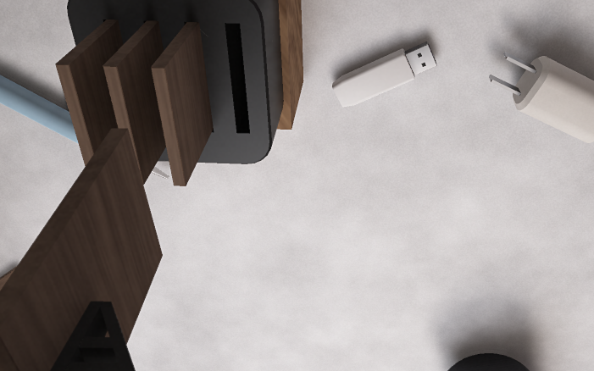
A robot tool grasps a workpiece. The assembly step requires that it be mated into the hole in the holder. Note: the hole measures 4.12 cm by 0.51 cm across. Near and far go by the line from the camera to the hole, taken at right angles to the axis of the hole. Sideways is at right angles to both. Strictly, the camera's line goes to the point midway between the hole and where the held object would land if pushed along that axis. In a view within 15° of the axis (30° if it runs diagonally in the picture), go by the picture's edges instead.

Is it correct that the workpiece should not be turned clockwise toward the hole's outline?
No

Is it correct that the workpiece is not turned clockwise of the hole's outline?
Yes

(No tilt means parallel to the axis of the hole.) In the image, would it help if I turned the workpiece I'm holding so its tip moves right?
Yes

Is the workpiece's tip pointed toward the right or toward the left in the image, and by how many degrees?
Toward the left, 2°

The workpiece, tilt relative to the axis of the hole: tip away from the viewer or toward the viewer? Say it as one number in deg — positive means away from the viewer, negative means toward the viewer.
-1

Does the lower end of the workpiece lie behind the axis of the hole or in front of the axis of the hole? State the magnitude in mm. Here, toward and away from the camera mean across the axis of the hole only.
Behind, 7.4 mm

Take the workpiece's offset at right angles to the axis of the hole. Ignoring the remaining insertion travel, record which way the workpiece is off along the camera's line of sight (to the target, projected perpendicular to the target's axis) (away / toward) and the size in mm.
Away, 7.4 mm

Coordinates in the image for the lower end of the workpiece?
(139, 196)

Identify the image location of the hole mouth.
(238, 81)

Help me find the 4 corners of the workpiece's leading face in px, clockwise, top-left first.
(111, 128), (128, 128), (163, 254), (148, 254)

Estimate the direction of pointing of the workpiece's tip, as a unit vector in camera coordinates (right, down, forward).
[0.02, -0.61, 0.79]

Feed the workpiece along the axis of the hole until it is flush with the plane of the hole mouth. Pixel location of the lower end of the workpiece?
(204, 84)

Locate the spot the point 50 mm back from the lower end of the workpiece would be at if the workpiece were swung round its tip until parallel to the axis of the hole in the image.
(52, 347)

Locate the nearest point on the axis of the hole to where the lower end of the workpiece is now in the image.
(185, 193)

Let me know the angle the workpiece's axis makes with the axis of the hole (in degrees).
2°
